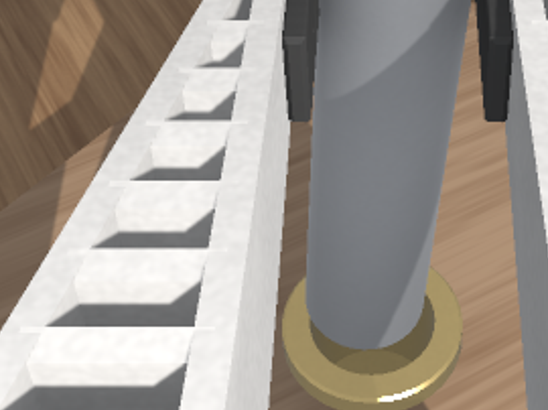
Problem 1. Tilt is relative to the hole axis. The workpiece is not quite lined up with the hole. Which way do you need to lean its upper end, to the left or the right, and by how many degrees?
To the left, 4.2°

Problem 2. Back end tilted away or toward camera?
toward

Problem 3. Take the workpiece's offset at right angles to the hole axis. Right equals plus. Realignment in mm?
0.9 mm

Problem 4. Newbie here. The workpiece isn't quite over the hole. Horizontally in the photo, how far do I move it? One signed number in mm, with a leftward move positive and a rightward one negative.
-0.9 mm

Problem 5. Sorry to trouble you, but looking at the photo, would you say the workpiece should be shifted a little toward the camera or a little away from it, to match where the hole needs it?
toward

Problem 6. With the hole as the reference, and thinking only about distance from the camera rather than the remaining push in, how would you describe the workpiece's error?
Further from the camera than the target

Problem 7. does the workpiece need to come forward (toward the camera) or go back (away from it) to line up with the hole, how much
forward, 1.1 mm
